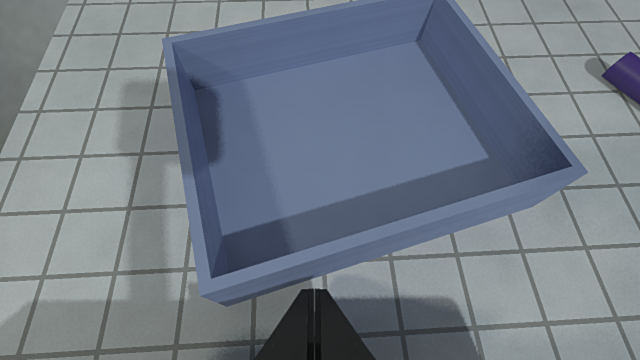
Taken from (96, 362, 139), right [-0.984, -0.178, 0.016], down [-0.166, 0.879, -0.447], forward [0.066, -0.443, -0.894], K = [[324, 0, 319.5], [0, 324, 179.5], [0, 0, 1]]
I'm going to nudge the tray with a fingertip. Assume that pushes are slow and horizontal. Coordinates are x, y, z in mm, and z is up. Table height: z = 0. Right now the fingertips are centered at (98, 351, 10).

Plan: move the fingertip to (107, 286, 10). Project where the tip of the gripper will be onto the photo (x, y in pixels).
(322, 155)

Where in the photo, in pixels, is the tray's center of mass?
(347, 131)

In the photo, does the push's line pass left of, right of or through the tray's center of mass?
Left of it

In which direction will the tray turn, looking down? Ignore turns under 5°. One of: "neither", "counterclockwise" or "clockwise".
clockwise

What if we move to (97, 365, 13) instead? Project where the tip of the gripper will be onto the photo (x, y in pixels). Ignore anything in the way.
(310, 350)

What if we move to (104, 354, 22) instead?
(294, 309)
